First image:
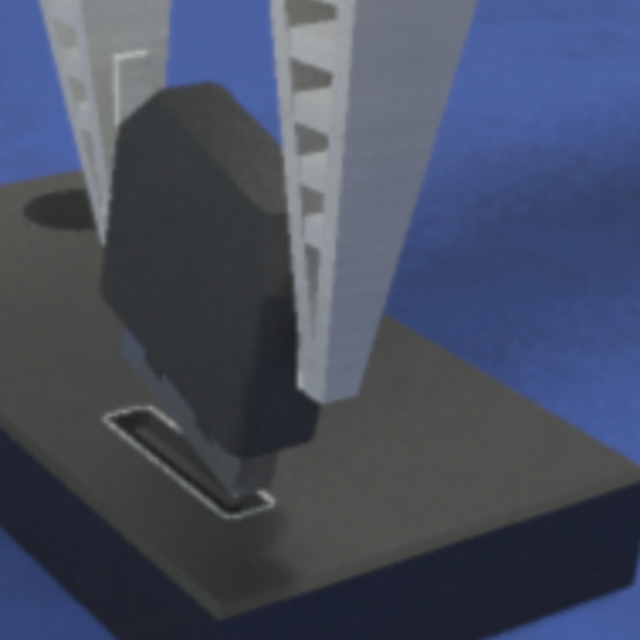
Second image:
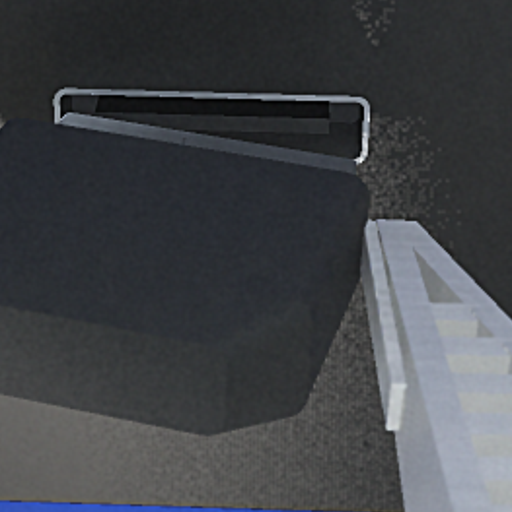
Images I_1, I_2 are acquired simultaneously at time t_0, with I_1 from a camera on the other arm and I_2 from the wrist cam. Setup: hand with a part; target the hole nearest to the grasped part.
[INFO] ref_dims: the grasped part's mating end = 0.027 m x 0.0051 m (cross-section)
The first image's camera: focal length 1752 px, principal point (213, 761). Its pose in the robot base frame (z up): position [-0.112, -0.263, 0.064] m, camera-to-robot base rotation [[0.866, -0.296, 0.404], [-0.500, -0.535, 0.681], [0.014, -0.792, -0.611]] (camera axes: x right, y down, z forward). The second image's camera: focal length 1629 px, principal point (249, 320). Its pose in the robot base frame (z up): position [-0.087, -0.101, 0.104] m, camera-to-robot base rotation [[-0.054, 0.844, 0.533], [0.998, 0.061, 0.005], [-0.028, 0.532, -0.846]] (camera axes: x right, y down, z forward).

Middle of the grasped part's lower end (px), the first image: (193, 420)
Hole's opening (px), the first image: (185, 459)
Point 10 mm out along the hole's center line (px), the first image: (185, 379)
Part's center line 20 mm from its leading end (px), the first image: (219, 270)
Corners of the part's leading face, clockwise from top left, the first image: (119, 354), (157, 346), (272, 489), (232, 500)
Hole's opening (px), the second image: (211, 126)
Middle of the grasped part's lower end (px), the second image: (208, 159)
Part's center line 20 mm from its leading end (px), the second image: (135, 267)
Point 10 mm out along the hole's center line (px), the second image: (206, 176)
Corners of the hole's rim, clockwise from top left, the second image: (59, 93), (364, 102), (361, 159), (62, 150)
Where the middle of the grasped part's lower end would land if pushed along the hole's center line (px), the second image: (210, 136)
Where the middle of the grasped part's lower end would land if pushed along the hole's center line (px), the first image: (193, 457)
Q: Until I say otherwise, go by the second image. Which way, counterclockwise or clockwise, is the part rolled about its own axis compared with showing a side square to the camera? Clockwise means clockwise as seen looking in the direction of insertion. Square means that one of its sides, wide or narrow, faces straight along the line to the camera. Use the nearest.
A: Counterclockwise
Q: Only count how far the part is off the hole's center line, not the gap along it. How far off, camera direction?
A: 1.0 mm too far from the camera.
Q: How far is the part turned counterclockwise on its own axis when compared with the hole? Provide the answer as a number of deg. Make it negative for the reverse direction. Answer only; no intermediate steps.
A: -2
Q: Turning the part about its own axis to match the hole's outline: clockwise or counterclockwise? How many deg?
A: 2 degrees counterclockwise
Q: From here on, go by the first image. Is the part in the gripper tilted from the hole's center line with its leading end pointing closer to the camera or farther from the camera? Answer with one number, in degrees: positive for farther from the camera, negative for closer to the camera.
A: 12
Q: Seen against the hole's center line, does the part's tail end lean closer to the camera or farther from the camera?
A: Closer
